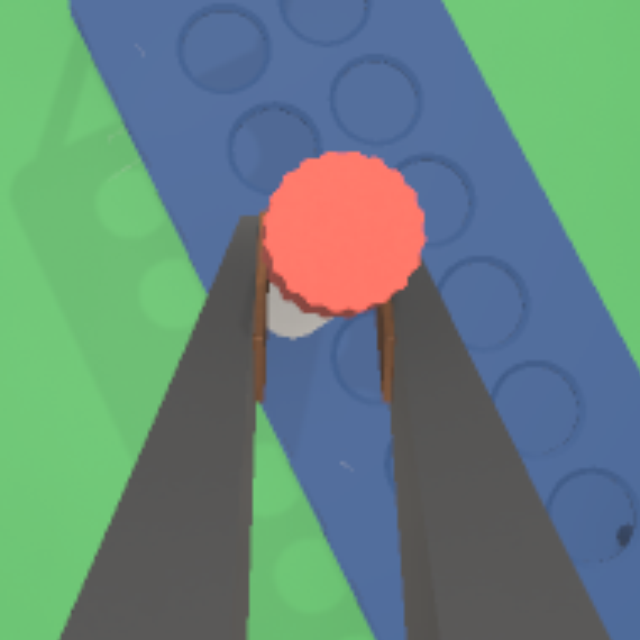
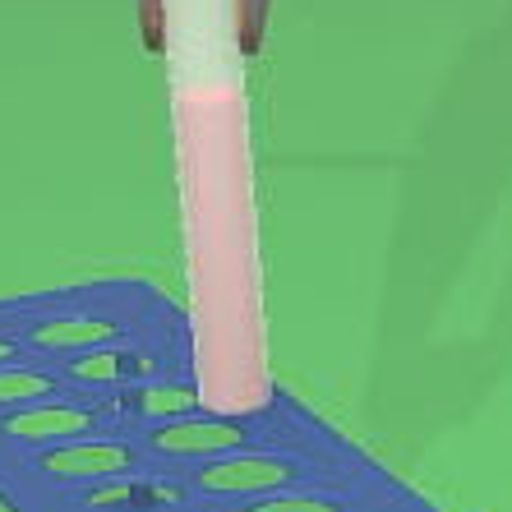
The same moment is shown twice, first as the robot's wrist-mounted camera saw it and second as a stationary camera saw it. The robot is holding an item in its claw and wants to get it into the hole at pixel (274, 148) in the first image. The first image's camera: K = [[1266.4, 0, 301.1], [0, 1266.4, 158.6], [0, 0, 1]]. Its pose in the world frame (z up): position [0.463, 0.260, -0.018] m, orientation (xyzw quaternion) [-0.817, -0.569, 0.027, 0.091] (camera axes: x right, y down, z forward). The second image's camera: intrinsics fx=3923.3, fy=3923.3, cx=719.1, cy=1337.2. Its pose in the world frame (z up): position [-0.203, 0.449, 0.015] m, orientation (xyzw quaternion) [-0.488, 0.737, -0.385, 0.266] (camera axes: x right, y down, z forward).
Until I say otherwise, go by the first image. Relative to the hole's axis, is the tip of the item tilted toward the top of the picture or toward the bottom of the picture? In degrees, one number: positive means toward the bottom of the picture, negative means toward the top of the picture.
0

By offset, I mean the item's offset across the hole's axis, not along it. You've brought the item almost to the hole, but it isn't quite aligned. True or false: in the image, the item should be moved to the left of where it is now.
True

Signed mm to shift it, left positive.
3 mm

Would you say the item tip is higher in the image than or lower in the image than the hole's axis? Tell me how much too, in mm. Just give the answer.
27 mm lower

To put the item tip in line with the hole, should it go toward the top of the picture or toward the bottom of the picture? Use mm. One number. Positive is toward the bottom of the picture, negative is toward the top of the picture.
-27
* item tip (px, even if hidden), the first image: [292, 301]
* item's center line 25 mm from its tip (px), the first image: [300, 290]
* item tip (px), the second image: [235, 403]
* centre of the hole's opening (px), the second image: [243, 469]
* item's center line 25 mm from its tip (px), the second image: [223, 266]
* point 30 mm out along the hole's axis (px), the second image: [228, 300]
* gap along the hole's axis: 2 mm
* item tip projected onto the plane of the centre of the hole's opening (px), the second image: [236, 412]
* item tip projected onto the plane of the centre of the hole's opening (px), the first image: [291, 302]

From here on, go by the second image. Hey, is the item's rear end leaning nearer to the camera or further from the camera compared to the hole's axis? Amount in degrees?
0°

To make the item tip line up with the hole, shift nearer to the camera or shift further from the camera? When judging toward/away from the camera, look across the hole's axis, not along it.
nearer

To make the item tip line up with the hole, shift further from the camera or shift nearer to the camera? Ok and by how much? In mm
28 mm nearer
